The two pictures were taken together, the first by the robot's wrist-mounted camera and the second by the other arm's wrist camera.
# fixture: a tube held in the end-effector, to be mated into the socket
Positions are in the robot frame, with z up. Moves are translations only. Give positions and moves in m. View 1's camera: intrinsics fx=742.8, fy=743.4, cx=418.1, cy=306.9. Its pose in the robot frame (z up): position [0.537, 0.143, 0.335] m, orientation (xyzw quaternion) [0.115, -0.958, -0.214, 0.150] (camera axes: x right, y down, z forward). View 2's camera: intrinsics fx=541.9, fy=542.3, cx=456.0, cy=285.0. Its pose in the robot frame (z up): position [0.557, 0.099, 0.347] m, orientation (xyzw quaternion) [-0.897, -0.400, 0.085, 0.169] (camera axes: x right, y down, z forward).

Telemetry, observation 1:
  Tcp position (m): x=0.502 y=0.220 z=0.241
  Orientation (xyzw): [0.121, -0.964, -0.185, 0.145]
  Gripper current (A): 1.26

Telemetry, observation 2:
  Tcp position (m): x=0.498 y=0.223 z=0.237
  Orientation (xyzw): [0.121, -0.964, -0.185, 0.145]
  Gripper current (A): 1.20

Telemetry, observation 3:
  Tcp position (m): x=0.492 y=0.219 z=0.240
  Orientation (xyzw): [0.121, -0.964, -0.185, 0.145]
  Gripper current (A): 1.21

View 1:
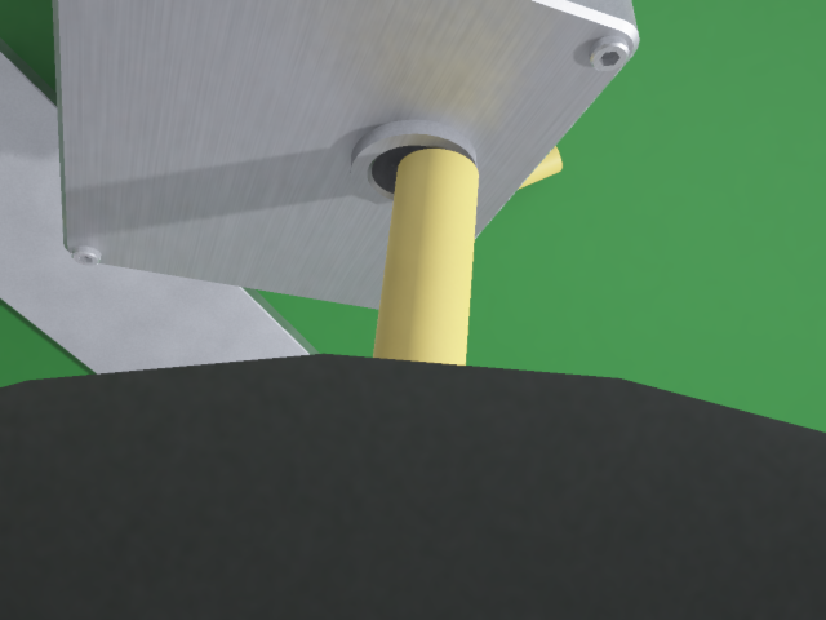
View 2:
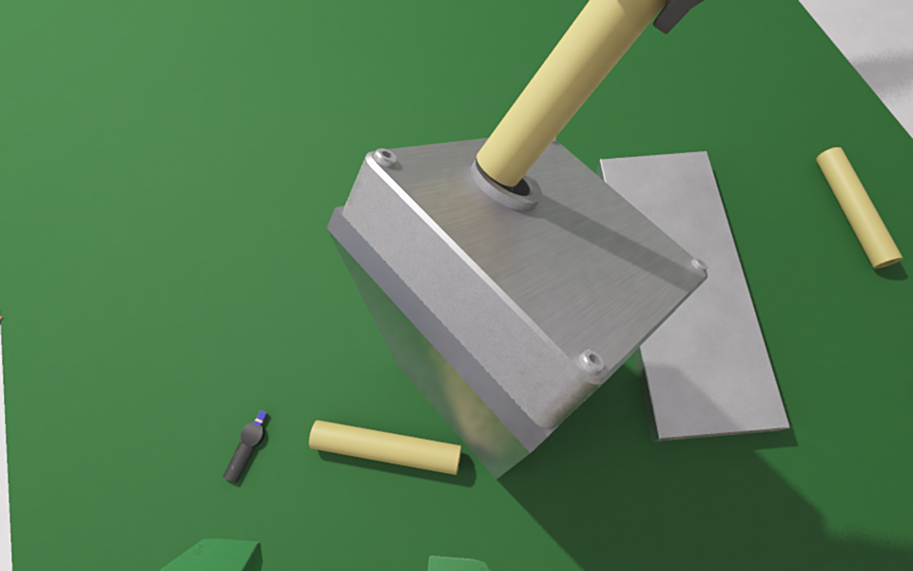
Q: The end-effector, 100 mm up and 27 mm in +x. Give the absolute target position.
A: x=0.519 y=0.219 z=0.340

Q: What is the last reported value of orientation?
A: [0.121, -0.964, -0.185, 0.145]

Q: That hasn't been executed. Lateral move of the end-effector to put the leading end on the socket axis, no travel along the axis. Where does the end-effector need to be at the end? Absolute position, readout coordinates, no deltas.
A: x=0.496 y=0.222 z=0.238
